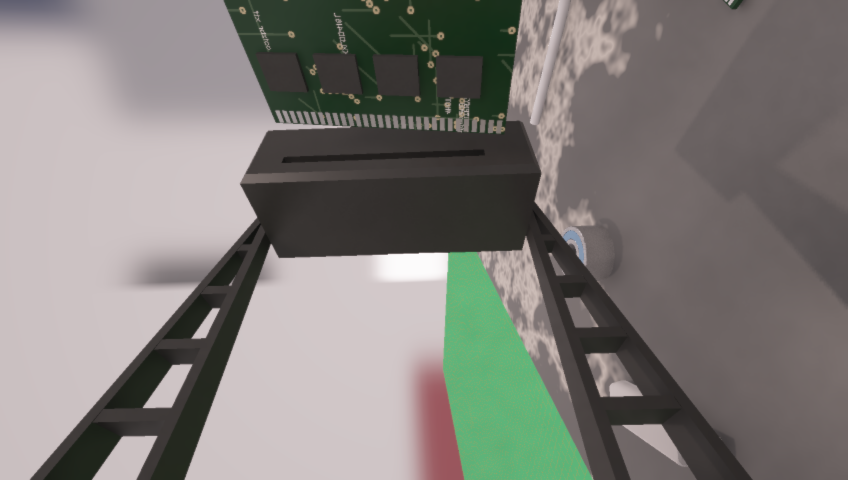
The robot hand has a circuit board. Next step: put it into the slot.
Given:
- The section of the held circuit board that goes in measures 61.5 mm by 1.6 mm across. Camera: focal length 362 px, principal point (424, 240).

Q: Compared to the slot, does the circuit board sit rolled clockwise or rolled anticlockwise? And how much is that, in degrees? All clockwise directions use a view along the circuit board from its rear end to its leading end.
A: Clockwise, 10.5°
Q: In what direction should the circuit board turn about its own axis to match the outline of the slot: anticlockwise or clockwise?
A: Anticlockwise
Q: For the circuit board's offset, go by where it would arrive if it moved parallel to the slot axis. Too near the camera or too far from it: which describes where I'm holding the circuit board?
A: Too near the camera.
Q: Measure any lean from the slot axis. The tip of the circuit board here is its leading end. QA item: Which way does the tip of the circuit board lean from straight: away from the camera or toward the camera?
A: The tip leans 3.0° away from the camera.
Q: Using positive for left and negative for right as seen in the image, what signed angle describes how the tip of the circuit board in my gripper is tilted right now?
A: -1.7°
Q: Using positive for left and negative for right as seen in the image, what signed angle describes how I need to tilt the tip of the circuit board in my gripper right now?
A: 1.7°
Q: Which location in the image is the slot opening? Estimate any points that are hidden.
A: (383, 156)
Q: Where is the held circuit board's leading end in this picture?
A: (385, 127)
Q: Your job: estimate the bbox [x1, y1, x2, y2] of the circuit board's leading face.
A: [279, 120, 500, 134]
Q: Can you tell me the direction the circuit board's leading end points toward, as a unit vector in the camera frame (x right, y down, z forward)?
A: [0.06, 0.63, 0.78]
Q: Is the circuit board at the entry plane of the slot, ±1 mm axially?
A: No
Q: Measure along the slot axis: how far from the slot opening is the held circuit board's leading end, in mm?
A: 15.5 mm
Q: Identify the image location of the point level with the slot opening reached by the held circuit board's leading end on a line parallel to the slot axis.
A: (391, 174)
